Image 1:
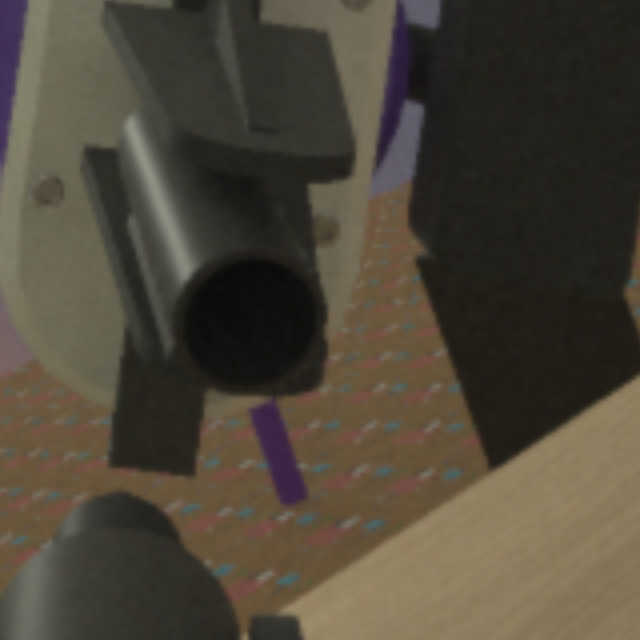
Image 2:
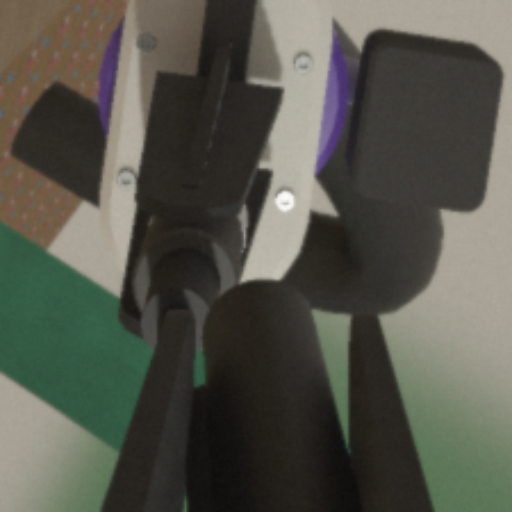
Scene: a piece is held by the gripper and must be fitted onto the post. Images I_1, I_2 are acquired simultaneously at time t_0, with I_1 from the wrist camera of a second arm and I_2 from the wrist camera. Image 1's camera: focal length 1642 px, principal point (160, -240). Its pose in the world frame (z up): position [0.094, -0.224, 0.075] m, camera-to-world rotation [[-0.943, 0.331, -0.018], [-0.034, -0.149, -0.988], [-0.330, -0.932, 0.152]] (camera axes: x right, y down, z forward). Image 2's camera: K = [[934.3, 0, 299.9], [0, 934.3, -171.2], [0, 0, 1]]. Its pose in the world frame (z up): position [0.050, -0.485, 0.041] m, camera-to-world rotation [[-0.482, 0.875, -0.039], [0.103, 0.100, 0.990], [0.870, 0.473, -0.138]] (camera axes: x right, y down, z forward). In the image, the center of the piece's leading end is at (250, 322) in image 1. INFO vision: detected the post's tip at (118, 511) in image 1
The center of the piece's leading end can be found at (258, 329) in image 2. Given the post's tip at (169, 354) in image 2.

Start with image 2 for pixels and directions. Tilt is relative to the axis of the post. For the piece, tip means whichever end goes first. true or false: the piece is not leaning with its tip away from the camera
true
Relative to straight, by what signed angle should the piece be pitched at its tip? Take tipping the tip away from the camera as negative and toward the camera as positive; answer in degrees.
-8°
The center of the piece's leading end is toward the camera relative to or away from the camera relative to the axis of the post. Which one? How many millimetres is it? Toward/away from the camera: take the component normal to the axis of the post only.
Toward, 10.8 mm
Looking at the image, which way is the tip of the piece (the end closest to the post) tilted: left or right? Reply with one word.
left
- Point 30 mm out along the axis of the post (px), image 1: (122, 373)
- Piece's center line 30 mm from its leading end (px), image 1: (193, 184)
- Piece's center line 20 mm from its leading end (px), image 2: (279, 460)
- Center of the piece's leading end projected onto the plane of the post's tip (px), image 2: (260, 283)
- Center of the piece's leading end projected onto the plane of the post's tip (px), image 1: (261, 374)
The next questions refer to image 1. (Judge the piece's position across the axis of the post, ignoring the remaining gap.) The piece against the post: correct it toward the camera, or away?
away
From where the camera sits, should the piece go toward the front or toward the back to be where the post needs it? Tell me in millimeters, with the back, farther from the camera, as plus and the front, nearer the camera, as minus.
+9.6 mm
